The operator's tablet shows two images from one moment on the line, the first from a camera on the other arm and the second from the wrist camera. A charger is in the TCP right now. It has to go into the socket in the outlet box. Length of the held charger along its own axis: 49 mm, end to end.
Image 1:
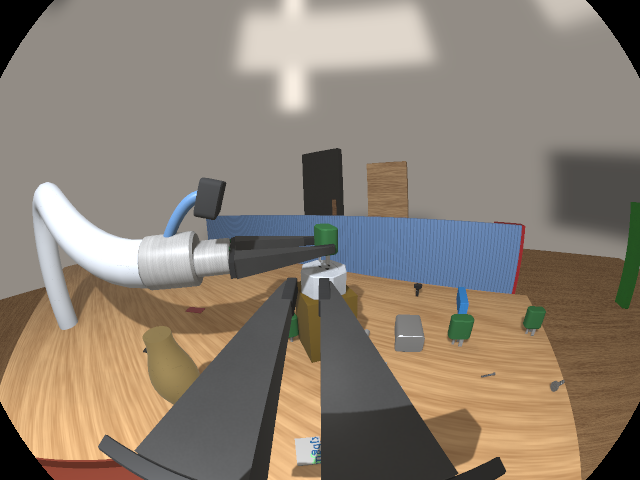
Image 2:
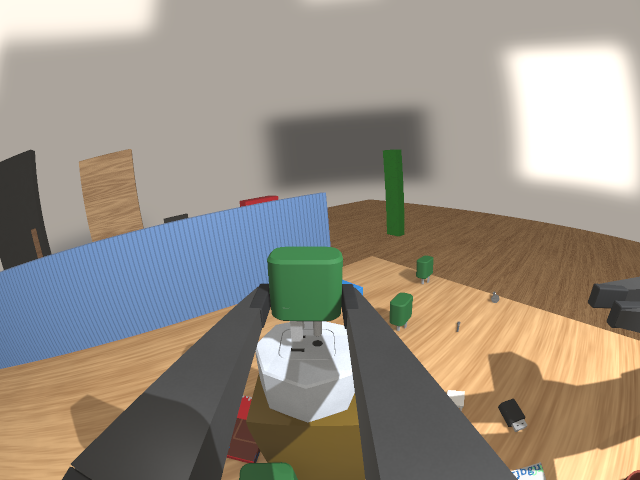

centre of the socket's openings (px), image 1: (325, 267)
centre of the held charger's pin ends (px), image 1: (325, 262)
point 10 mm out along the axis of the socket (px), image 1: (325, 260)
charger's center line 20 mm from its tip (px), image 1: (325, 248)
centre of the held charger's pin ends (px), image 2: (307, 334)
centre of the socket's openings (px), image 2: (307, 343)
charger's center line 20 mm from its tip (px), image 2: (306, 304)
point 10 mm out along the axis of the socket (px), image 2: (306, 329)
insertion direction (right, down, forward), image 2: [0.00, 0.96, 0.28]
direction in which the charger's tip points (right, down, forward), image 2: [0.00, 0.96, 0.28]
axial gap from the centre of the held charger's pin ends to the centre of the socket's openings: 7 mm
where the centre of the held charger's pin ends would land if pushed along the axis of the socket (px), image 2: (307, 343)
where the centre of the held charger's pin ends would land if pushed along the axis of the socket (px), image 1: (325, 267)
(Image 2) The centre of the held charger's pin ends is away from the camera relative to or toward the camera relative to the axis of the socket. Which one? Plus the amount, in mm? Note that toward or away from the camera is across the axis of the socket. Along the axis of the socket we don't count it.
0 mm
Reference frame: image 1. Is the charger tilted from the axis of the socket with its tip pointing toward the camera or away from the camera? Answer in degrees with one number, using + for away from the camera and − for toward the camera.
0
